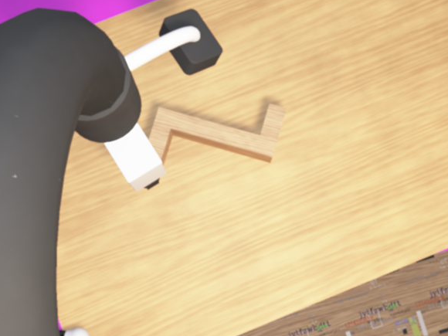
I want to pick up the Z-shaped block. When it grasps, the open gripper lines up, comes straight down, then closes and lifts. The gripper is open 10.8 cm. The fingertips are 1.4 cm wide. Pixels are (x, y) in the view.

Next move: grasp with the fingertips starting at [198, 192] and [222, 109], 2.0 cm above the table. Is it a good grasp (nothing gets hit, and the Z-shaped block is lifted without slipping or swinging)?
Yes
